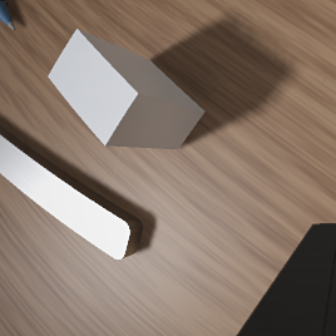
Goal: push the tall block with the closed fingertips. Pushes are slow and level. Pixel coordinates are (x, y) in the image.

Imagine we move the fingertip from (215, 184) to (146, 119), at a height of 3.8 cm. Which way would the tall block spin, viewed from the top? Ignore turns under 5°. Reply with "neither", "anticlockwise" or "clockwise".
neither
